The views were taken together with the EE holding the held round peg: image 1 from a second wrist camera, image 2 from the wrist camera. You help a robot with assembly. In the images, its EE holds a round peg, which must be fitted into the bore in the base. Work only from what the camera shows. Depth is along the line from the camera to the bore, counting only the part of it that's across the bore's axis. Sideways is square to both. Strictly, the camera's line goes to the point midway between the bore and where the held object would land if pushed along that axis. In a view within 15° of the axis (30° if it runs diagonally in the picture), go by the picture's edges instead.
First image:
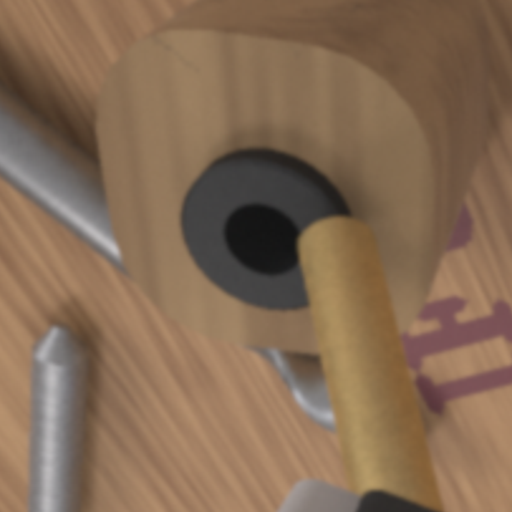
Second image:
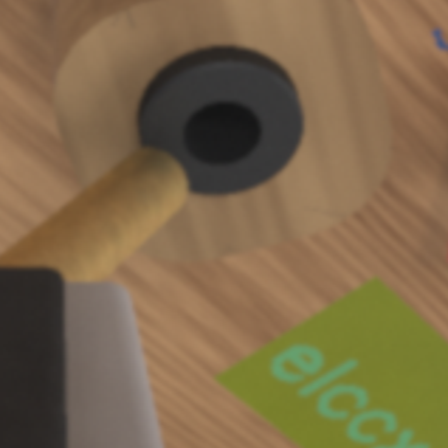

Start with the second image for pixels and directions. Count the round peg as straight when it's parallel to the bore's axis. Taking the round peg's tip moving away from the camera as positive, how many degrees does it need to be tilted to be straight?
-20°
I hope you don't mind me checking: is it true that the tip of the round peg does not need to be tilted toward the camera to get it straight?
No
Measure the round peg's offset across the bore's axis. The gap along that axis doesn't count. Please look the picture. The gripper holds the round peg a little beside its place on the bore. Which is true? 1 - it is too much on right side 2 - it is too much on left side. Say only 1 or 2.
2
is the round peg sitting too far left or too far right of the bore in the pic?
too far left
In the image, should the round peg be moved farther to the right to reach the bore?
Yes
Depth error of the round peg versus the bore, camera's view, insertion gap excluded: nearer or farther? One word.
farther
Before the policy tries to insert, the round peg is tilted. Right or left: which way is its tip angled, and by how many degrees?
Right, 25 degrees
